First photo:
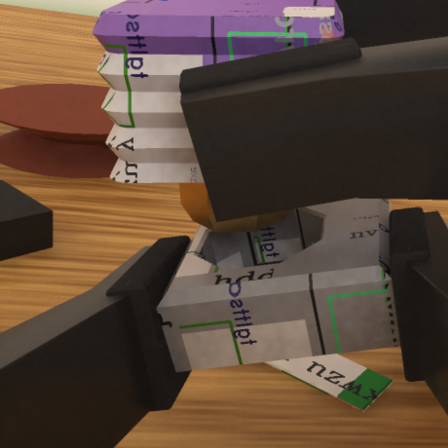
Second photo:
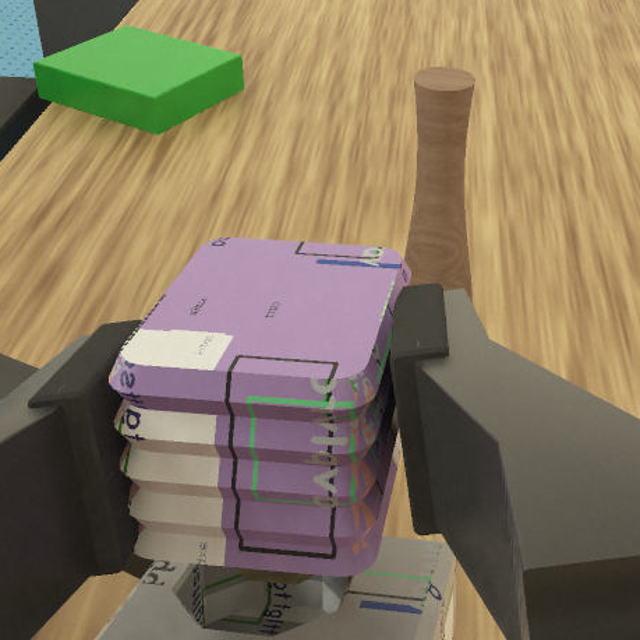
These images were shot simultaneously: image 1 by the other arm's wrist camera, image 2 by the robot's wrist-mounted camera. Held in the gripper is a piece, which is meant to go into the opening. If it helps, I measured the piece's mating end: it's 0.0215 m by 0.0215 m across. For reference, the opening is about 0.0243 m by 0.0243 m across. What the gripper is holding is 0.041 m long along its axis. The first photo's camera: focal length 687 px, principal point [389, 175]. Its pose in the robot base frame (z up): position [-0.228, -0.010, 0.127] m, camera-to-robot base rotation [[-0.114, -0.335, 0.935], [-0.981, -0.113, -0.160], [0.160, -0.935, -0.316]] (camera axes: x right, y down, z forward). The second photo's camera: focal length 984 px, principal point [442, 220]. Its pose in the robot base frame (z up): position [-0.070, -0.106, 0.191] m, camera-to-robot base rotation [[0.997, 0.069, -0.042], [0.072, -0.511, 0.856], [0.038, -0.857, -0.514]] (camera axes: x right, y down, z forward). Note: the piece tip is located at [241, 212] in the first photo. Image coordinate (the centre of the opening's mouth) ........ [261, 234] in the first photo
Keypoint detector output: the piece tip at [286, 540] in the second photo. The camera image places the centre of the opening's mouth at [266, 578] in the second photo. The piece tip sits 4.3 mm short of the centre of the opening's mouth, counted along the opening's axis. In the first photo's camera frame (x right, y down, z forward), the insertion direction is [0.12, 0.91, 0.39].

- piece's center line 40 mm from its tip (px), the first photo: [229, 11]
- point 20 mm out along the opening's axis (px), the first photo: [241, 141]
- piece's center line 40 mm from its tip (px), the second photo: [275, 307]
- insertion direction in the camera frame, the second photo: [-0.01, 0.97, 0.24]
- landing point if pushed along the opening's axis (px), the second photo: [287, 565]
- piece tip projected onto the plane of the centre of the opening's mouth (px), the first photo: [245, 231]

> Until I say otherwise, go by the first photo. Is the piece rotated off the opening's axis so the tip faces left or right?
left

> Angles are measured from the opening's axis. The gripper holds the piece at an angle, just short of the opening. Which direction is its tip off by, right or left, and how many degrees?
Left, 9 degrees

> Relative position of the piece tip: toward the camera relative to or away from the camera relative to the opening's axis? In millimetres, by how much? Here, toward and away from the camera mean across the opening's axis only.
away, 2.9 mm

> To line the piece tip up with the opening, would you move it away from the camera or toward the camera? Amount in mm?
toward, 2.9 mm
